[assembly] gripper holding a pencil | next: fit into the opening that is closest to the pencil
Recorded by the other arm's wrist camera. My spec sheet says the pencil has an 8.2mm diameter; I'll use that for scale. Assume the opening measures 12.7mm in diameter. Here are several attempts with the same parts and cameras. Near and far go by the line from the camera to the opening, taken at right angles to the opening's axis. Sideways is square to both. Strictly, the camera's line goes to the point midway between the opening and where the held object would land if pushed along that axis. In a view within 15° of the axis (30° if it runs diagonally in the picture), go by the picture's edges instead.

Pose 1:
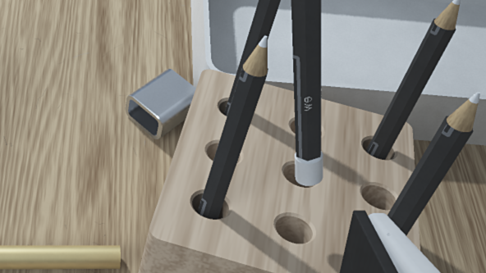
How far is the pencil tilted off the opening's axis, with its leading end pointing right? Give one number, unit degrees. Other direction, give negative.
+19
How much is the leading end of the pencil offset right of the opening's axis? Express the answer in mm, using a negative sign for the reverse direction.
-2
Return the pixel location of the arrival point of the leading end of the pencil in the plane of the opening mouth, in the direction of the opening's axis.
(288, 226)
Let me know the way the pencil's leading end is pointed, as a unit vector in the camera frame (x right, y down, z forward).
[0.19, 0.73, 0.65]

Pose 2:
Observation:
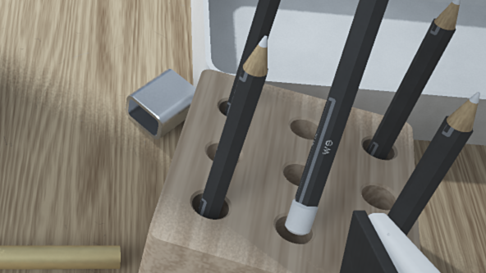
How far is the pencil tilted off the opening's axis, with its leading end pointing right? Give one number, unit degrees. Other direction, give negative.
+6
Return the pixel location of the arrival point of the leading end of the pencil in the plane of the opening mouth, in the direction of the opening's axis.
(294, 234)
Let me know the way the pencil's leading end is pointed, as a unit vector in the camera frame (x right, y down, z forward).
[-0.19, 0.88, 0.43]

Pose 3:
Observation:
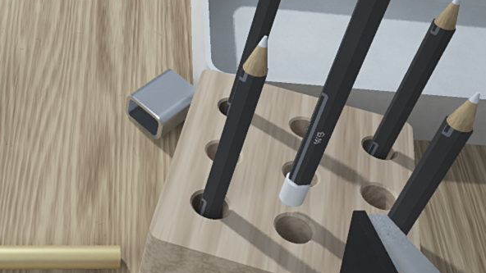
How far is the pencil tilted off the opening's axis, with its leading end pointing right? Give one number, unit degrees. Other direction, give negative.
+1
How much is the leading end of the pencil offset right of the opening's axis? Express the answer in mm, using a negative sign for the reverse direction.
-5
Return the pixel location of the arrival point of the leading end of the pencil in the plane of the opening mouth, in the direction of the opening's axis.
(285, 210)
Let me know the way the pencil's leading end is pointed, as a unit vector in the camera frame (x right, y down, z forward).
[-0.11, 0.67, 0.73]

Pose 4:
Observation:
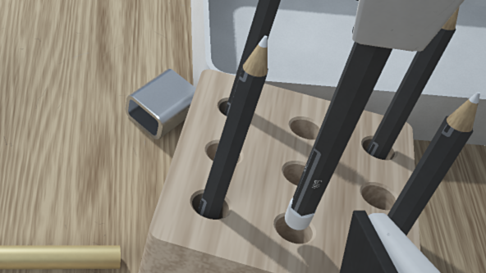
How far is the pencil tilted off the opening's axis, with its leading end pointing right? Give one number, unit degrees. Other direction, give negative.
+1
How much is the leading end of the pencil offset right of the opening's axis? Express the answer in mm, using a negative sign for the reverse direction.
0
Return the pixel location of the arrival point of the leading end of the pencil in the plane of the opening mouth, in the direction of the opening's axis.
(289, 236)
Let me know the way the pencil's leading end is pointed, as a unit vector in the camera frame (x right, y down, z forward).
[0.04, 0.44, 0.90]

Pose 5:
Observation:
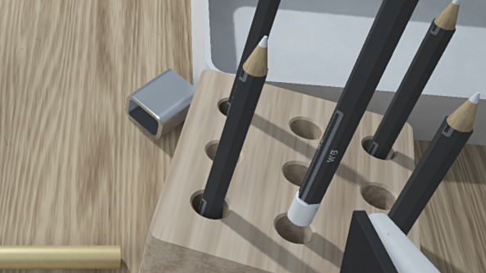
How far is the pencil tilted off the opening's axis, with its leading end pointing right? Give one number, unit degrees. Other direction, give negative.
0
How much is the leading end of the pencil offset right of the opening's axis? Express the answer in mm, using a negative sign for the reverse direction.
0
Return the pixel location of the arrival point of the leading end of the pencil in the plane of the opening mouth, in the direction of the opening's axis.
(294, 227)
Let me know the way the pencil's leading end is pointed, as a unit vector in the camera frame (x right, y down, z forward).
[-0.14, 0.69, 0.71]

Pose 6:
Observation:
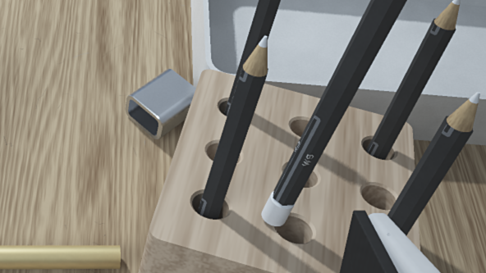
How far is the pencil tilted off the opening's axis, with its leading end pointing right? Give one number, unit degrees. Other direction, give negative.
-4
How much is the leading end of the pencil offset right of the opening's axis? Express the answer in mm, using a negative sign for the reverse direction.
-8
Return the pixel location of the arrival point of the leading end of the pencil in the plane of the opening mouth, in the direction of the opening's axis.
(272, 219)
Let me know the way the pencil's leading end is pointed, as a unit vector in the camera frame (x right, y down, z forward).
[-0.19, 0.66, 0.72]

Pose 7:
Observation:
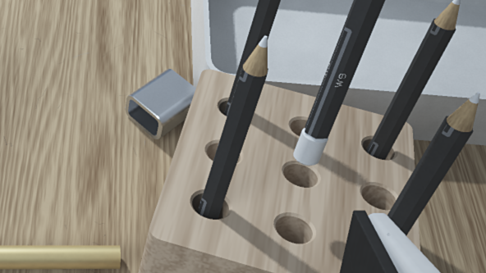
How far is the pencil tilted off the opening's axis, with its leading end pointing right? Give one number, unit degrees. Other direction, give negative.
+1
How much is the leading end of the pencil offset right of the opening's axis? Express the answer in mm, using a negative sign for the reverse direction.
-6
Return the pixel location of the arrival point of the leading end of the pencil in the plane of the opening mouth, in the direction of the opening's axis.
(282, 210)
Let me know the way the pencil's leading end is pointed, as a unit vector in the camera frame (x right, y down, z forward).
[-0.15, 0.75, 0.64]

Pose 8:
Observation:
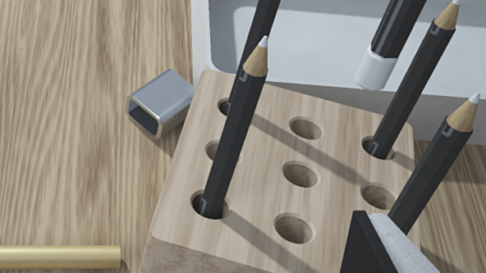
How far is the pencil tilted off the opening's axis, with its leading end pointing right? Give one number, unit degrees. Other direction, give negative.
0
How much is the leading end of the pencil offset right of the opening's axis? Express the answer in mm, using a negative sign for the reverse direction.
+2
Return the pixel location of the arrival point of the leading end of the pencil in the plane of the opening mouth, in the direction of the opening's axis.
(298, 232)
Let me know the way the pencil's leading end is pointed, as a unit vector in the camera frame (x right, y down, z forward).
[-0.14, 0.69, 0.71]
